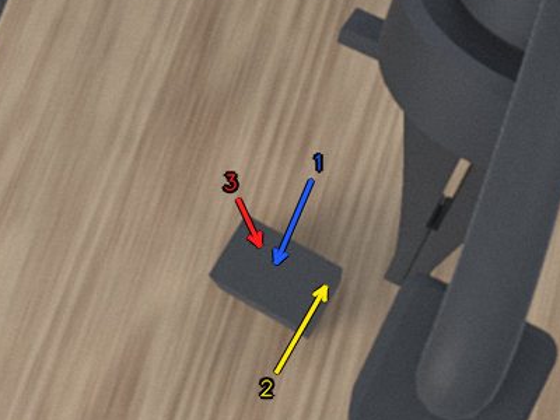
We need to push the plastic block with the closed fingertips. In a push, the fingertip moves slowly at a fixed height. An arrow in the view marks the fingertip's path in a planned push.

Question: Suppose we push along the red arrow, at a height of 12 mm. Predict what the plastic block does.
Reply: It slides along with almost no turn.

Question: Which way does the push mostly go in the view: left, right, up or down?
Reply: down

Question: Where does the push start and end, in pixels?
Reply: From (238, 200) to (259, 245)
